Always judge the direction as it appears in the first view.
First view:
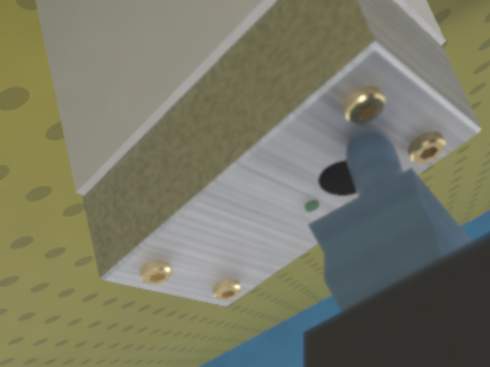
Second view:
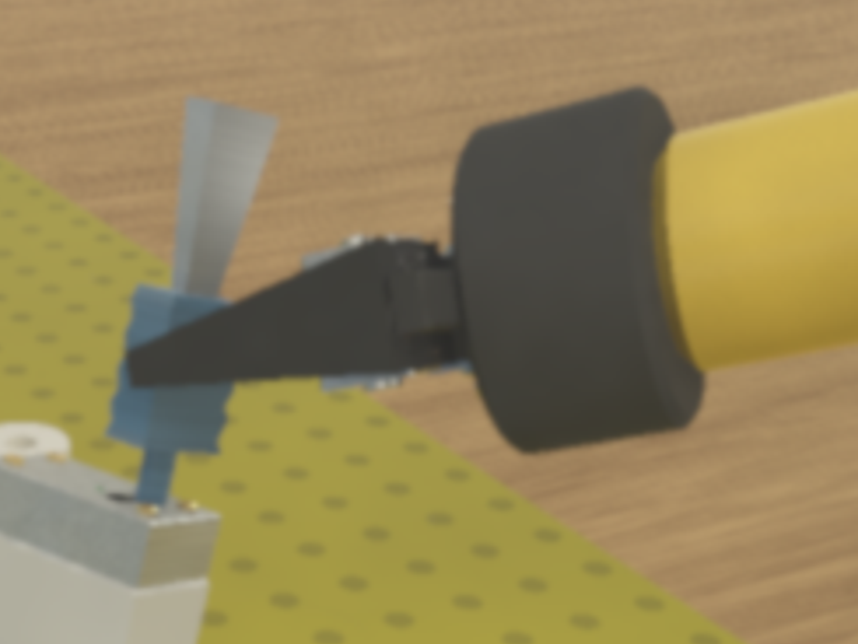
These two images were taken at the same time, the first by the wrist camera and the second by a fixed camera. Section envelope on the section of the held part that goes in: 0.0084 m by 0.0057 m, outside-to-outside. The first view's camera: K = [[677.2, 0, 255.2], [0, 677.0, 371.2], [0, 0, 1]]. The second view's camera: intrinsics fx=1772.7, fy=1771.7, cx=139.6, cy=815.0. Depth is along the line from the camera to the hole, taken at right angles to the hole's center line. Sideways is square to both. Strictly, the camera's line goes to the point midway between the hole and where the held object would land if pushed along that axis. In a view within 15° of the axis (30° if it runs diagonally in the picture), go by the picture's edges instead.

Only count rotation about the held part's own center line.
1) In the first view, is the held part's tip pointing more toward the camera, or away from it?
away

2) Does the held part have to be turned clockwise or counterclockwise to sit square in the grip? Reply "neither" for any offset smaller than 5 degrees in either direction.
counterclockwise

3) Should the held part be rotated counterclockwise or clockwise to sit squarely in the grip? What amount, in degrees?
counterclockwise, 21 degrees
